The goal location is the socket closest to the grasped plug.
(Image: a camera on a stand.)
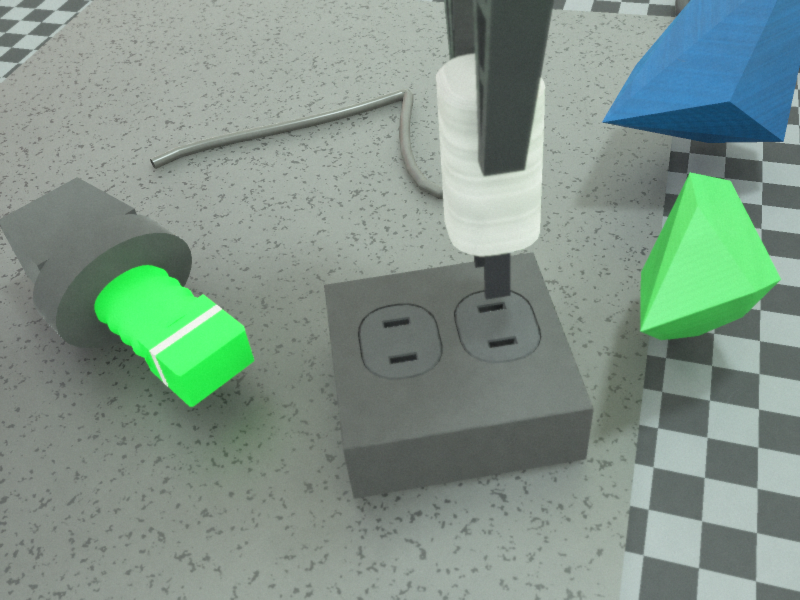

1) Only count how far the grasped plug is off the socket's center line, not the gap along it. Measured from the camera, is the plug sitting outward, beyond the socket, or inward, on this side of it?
Outward

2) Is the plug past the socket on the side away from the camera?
Yes

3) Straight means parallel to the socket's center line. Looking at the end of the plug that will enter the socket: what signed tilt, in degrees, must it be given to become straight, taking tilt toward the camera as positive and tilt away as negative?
-3°

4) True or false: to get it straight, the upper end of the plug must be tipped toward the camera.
True

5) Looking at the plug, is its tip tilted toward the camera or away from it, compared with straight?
toward

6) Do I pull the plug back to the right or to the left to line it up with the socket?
right

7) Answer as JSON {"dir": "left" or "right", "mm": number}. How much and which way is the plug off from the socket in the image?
{"dir": "left", "mm": 1.4}
